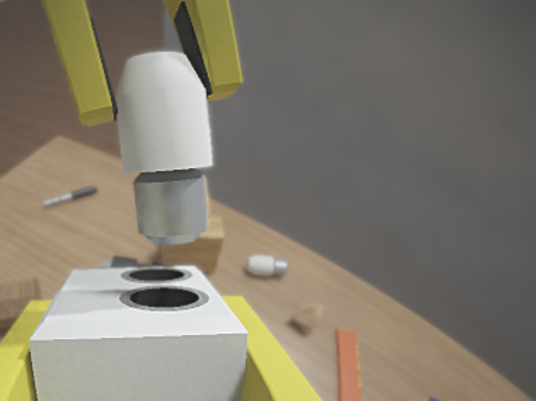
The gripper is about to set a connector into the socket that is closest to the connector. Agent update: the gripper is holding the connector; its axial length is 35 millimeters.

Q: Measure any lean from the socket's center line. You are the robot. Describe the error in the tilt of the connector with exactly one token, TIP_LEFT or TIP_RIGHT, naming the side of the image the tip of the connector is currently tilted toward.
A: TIP_RIGHT
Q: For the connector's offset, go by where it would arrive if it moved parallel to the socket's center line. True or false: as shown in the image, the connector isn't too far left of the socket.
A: True
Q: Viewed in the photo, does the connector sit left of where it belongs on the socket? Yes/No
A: No
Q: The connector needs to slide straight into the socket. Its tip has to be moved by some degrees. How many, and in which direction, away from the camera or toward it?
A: 5.5 degrees, toward the camera.
